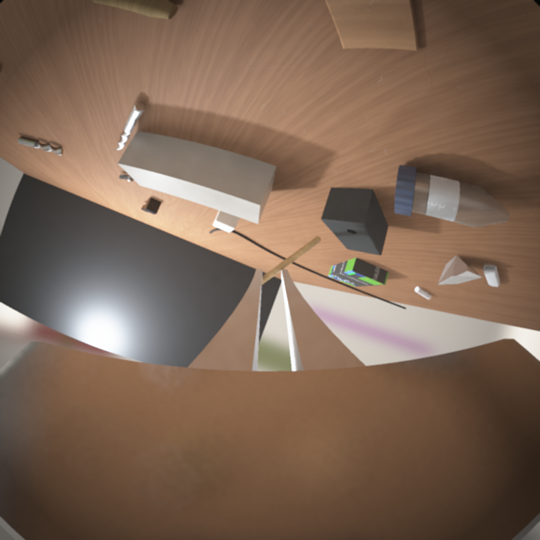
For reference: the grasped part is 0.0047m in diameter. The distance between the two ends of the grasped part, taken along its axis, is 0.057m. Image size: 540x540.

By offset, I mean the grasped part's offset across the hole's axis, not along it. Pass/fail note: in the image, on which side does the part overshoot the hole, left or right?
Left

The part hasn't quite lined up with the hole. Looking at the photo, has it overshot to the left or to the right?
It has overshot to the left.

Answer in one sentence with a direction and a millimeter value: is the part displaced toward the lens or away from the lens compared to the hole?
It is displaced 24.6 mm away from the lens.

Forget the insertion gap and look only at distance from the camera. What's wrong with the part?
Too far from the camera.

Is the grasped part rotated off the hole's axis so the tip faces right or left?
right

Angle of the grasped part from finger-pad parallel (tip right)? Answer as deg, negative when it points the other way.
54

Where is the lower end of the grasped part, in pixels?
(320, 237)

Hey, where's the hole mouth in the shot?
(351, 231)

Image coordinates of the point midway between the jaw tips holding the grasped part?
(271, 272)

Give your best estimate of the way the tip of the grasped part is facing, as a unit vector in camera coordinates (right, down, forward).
[0.81, -0.59, -0.05]

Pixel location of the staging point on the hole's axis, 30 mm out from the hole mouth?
(337, 278)

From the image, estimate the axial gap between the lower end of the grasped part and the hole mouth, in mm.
2.4

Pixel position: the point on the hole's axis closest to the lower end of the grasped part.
(350, 235)

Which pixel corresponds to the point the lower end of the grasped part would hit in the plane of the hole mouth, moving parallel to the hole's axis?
(321, 234)
